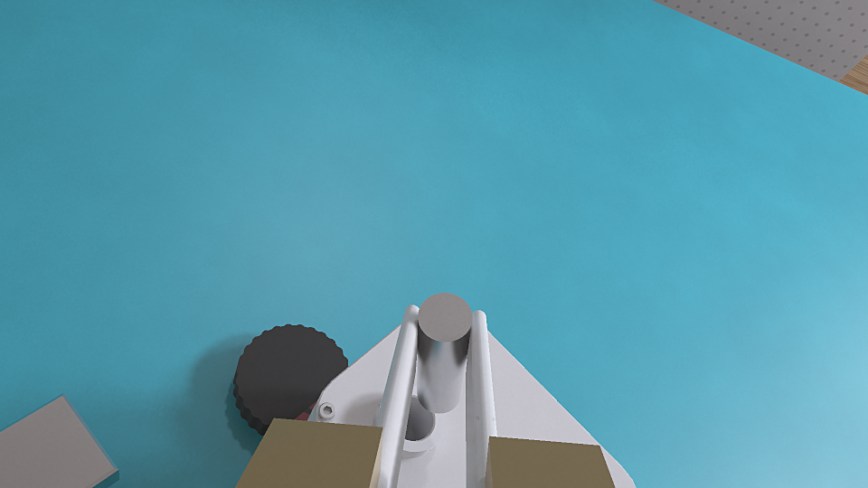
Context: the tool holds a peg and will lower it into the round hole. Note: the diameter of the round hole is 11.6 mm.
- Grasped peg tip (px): (439, 392)
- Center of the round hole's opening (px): (412, 417)
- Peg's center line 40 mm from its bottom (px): (444, 318)
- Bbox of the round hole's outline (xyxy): [390, 396, 433, 440]
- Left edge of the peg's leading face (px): (416, 391)
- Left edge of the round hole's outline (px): (390, 415)
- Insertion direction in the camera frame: [-0.30, 0.51, 0.80]
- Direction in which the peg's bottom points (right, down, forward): [-0.02, 0.53, 0.85]
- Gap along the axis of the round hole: 13.0 mm
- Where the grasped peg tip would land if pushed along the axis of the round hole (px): (423, 410)
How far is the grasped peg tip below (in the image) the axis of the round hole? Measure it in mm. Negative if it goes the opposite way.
-2.3
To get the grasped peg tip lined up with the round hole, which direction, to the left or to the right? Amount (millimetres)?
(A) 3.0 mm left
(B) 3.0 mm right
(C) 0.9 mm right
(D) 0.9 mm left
A
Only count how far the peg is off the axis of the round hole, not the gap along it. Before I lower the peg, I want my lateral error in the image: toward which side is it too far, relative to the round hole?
The right.
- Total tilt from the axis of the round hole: 16 deg
